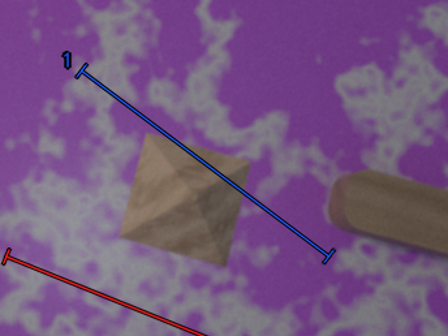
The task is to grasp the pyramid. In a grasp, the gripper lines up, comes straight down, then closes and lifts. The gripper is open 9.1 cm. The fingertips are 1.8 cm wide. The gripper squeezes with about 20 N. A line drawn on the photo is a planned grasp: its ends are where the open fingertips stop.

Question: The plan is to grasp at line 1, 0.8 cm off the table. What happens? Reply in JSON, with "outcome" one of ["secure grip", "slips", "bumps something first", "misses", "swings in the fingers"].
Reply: {"outcome": "slips"}
